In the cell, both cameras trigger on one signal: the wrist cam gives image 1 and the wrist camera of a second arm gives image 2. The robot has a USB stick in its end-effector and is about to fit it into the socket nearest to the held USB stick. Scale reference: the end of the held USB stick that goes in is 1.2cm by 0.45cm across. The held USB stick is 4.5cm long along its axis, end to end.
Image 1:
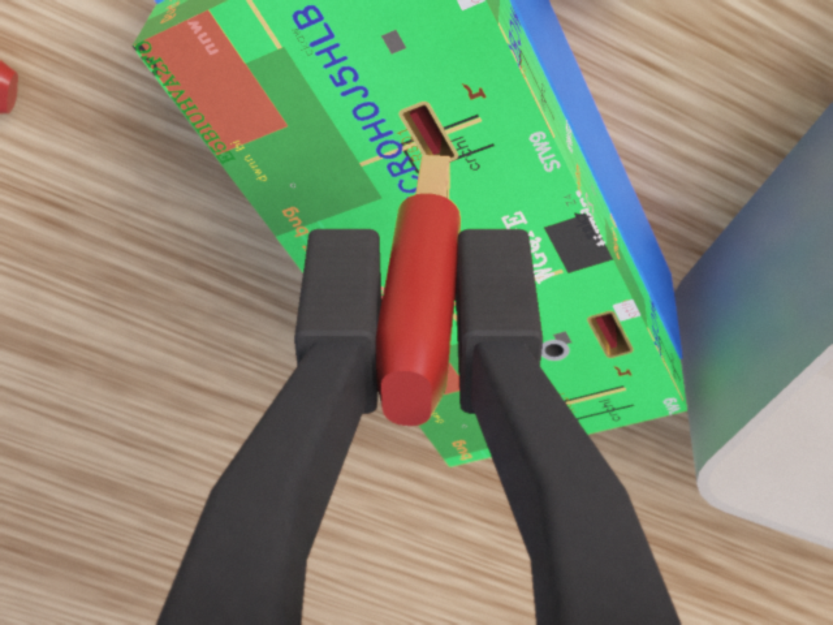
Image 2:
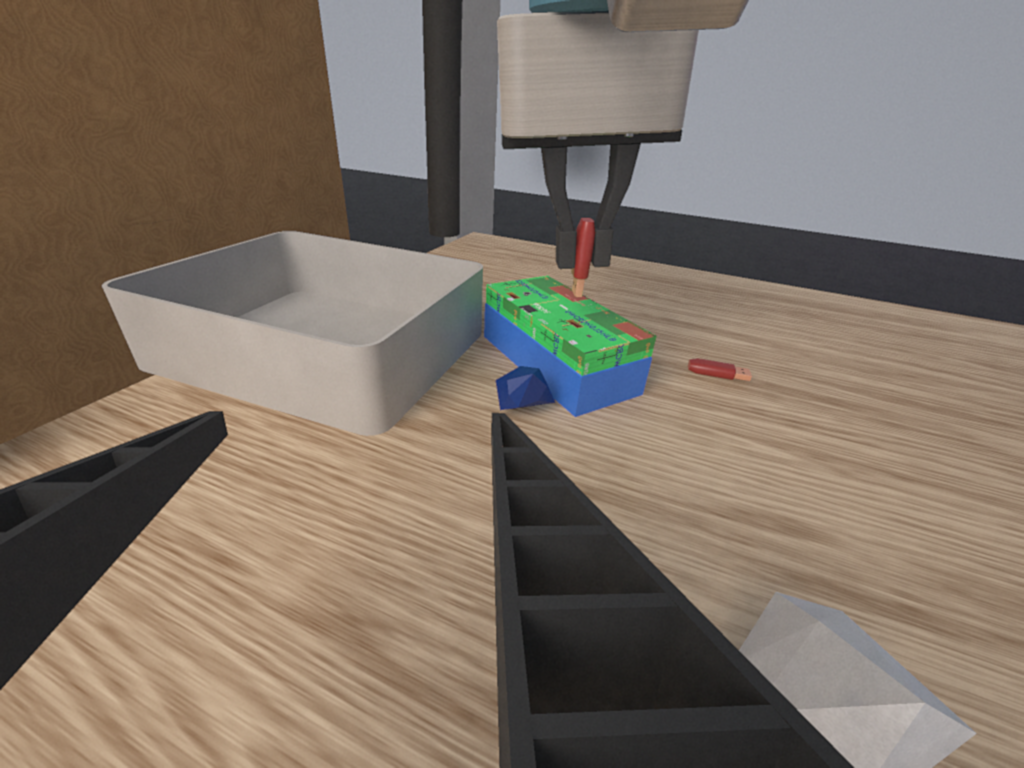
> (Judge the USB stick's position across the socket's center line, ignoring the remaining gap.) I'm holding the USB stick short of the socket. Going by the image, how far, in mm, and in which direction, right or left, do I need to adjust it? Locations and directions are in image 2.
1.4 mm, right
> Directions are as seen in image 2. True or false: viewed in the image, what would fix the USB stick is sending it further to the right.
True
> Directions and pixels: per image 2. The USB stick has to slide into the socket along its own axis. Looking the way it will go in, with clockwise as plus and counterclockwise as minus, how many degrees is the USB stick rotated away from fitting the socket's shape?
+27°
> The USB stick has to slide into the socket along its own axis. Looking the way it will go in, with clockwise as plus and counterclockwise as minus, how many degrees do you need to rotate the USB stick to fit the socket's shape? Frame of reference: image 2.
-27°
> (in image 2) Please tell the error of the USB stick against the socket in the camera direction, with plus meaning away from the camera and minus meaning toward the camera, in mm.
-7.3 mm
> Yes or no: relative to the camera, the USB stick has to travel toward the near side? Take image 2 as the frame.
No
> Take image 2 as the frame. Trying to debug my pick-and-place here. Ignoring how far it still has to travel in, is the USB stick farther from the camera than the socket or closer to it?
Closer
